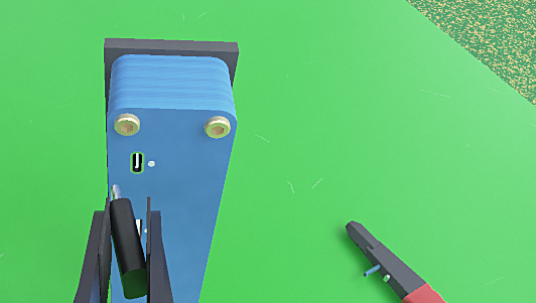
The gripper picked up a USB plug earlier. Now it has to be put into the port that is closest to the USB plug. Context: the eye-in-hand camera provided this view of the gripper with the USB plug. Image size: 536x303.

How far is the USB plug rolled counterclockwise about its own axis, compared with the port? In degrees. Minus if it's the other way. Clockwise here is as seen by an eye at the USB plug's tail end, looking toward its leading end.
2

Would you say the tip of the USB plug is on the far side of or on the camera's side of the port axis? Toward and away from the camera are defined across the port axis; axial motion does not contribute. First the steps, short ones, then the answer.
Leading end at (115, 193), port at (137, 162)
Gap along the axis ≈ 8.7 mm
Pushed straight in, it lands at (116, 169)
Its miss has a component of 7.6 px away from the camera
Scale that way ≈ 2.24 px/mm
Offset = 7.6 / 2.24 = 3.4 mm
Answer: Far side

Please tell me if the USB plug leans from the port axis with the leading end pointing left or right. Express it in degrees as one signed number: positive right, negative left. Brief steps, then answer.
Leading end at (115, 193)
20 mm back along its center line: (129, 254)
If it were straight, that would be at (111, 255)
The difference has a component of 17.7 px right
At about 3.93 px/mm, that's 17.7 / 3.93 = 4.5 mm
Its tail end leans asin(4.5 / 20) = 13° that way, so its leading end points left
Answer: -13
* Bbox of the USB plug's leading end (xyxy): [110, 183, 120, 202]
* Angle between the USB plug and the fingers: 24 deg
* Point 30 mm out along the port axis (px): (134, 253)
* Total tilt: 13 deg
